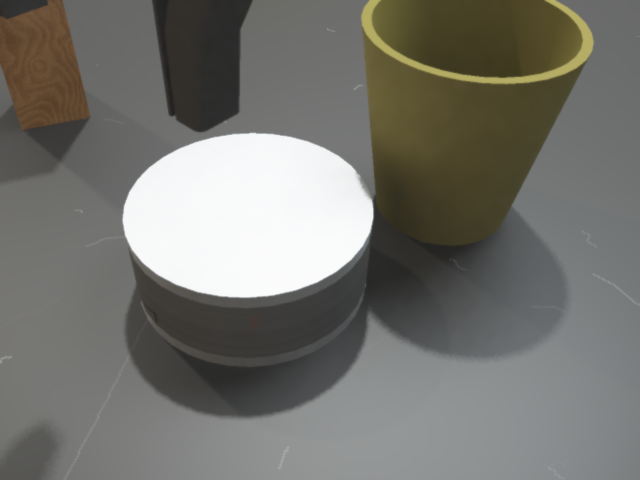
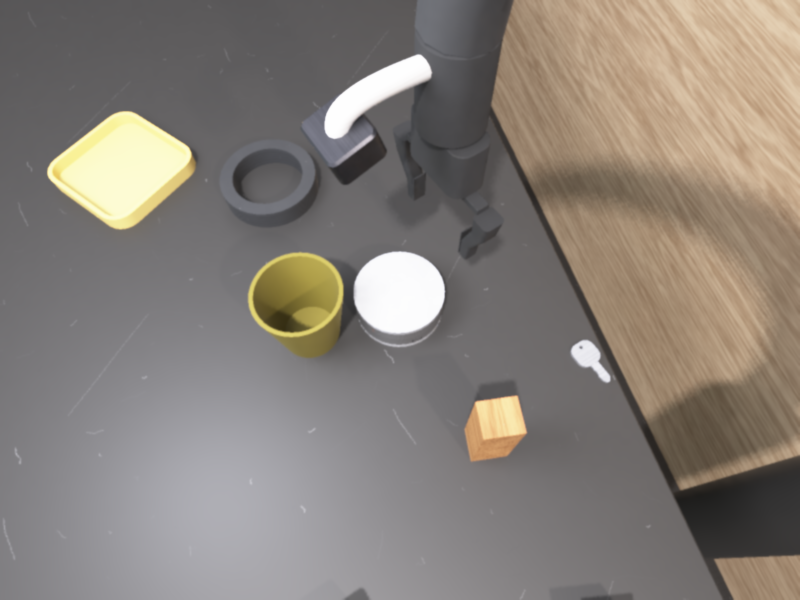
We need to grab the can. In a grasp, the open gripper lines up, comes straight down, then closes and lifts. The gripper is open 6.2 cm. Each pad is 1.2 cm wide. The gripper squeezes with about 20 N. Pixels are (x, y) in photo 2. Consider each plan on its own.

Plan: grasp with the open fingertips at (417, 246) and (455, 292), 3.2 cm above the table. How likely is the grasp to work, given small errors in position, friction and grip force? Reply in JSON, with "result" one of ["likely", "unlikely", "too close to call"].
{"result": "unlikely"}

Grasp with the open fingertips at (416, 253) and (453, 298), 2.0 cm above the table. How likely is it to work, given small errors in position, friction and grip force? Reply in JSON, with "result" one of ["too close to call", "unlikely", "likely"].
{"result": "unlikely"}
